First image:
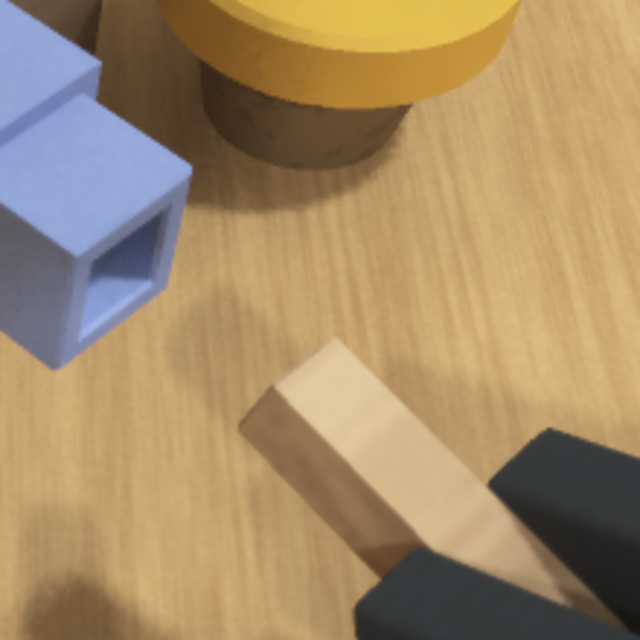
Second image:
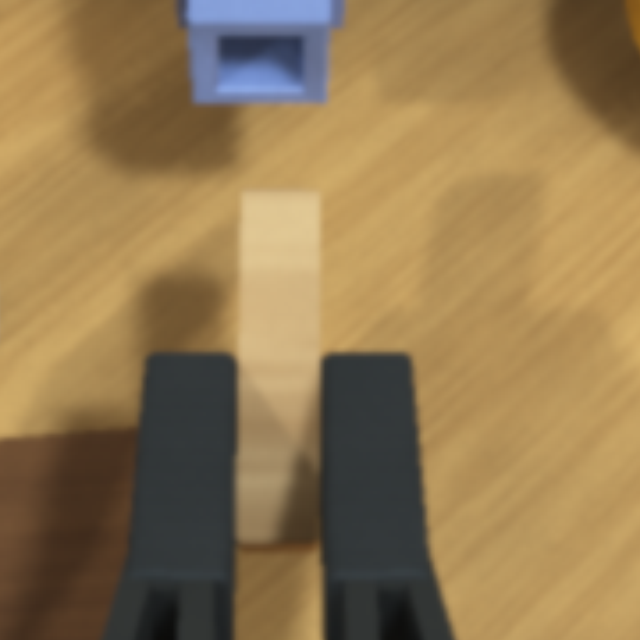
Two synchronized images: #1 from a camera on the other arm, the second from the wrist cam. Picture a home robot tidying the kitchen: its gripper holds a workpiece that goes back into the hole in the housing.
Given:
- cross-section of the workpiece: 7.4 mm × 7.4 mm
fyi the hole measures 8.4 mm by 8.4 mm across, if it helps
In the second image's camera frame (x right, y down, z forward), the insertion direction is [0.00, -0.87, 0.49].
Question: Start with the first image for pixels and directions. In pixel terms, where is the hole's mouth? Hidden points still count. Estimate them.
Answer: [124, 273]
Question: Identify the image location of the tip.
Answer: [283, 381]
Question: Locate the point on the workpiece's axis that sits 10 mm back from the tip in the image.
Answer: [375, 475]
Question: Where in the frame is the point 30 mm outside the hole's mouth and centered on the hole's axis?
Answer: [436, 497]
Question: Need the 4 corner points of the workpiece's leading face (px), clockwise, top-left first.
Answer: [270, 384], [333, 333], [294, 378], [234, 427]
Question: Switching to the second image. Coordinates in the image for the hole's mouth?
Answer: [259, 64]
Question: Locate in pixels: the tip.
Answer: [280, 200]
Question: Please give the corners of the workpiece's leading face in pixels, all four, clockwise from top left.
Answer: [241, 187], [320, 188], [318, 212], [243, 211]
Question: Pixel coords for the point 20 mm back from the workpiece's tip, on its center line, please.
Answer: [278, 405]
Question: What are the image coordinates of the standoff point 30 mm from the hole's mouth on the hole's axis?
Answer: [257, 327]
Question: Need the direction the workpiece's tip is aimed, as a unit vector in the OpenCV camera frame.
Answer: [0.01, -0.97, 0.25]
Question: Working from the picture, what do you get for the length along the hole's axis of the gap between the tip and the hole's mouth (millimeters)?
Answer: 15 mm
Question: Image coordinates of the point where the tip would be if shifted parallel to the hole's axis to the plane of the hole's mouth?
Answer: [280, 77]
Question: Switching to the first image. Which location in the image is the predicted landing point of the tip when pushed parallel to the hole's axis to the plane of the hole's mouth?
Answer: [139, 278]
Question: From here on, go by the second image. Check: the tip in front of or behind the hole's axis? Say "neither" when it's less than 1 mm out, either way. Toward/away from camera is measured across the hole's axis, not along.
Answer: Behind
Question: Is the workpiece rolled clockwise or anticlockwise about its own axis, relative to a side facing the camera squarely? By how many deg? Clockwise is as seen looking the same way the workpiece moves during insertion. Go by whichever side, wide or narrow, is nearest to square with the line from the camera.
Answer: 0 degrees
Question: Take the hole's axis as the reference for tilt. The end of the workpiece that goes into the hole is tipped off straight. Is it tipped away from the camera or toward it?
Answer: toward
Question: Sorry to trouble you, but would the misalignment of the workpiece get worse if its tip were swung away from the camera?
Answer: No
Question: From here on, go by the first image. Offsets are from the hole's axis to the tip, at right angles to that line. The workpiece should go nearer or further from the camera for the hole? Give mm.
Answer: Nearer, 3 mm.
